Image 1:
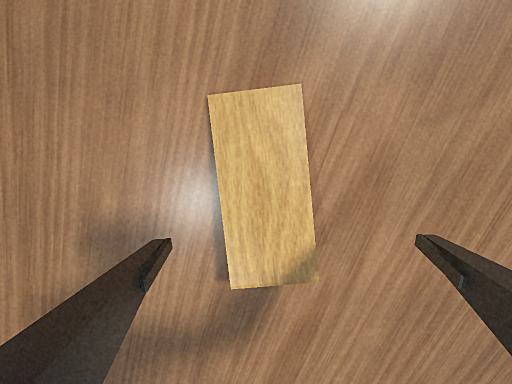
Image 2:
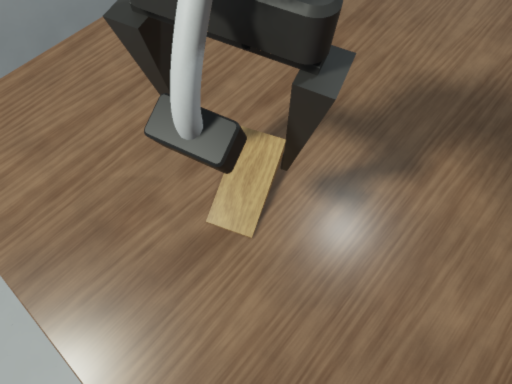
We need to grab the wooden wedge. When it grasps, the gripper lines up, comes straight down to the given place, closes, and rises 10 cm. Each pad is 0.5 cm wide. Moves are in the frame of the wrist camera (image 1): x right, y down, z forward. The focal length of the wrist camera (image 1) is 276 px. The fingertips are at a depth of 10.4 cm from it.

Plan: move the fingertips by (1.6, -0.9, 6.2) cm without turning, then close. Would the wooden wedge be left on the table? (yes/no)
yes

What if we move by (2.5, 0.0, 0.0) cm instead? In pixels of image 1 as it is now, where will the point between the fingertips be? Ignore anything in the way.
(357, 241)

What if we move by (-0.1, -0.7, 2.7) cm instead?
(282, 216)

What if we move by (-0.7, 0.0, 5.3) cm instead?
(267, 225)

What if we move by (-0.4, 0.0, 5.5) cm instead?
(272, 224)
